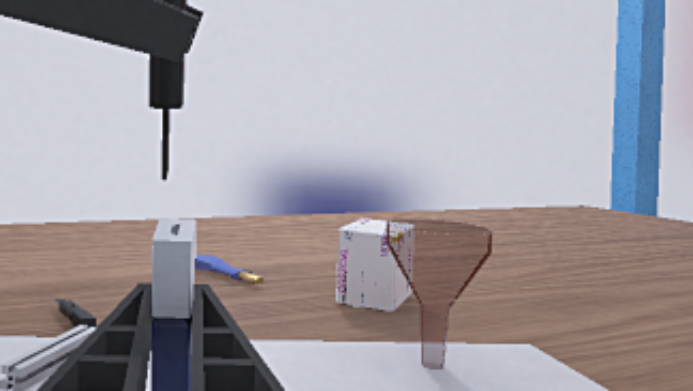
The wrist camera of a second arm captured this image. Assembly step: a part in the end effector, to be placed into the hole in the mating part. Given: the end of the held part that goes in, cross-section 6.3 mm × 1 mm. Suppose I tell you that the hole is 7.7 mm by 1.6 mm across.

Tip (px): [164, 176]
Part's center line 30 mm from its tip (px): [168, 18]
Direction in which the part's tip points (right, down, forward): [-0.03, 0.98, 0.18]
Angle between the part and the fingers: 71°
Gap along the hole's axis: 11 mm
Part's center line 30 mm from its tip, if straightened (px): [167, 17]
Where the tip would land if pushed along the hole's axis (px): [163, 232]

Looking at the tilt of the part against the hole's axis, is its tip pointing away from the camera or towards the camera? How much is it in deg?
Away, 3°

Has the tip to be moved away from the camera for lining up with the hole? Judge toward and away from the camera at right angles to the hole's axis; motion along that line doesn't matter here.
Yes

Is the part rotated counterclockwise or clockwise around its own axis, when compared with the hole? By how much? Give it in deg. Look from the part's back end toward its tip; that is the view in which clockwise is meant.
Unclear from this view: somewhere between 12° clockwise and 18° counterclockwise. A closer look or another angle would help.
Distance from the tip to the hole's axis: 3 mm
